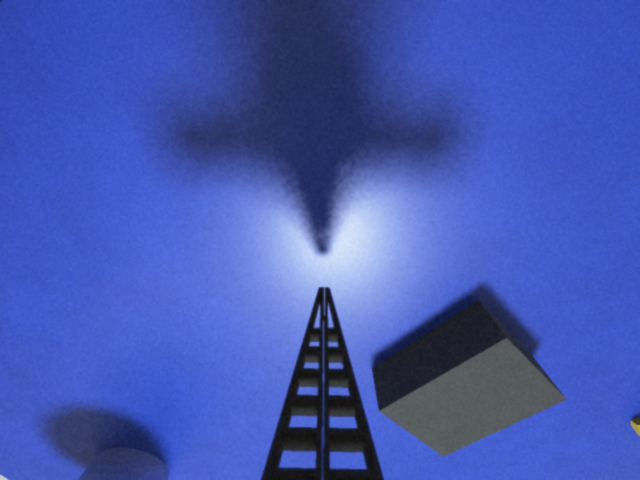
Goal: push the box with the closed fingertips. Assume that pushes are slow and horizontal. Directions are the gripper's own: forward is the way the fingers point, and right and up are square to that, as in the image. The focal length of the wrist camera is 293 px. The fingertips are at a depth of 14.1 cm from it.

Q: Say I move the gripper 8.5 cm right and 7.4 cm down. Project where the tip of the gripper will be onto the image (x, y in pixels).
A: (468, 395)

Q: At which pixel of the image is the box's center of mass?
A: (460, 382)

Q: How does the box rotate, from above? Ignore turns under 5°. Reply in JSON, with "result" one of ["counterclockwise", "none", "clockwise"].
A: {"result": "none"}

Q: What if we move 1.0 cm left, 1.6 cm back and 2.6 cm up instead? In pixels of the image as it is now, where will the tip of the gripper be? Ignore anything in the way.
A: (300, 260)

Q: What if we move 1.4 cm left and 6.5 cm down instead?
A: (299, 381)

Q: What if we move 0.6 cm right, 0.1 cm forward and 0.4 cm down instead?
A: (336, 296)

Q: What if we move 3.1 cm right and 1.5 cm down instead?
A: (385, 315)

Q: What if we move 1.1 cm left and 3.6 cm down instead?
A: (302, 346)
